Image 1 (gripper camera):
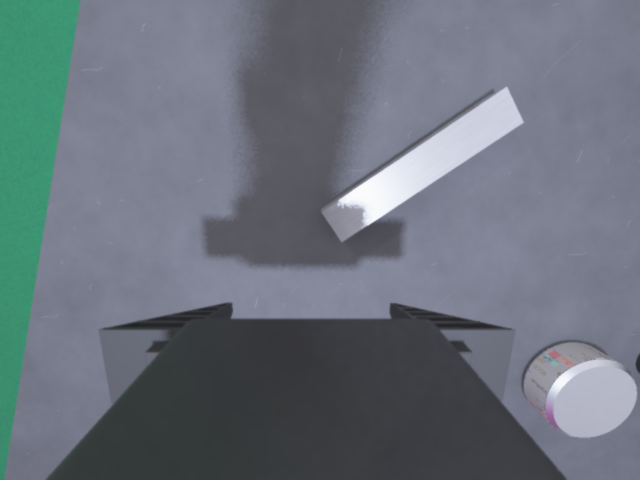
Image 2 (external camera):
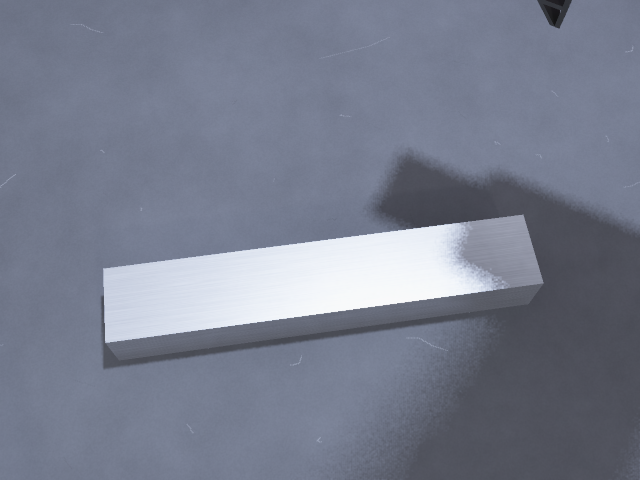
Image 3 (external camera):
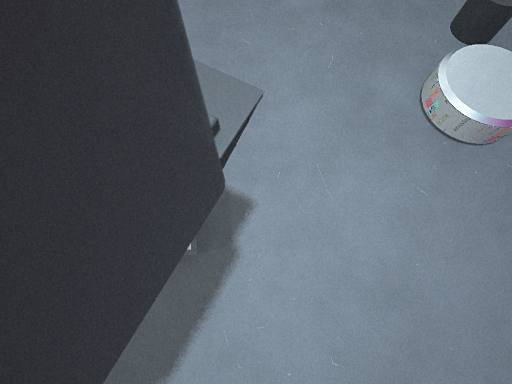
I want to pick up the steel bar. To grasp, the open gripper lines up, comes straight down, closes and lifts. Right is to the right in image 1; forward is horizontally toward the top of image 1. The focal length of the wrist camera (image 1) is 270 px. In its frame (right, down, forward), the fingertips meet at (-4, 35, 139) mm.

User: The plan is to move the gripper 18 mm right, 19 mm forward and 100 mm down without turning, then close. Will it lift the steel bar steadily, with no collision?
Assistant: No.
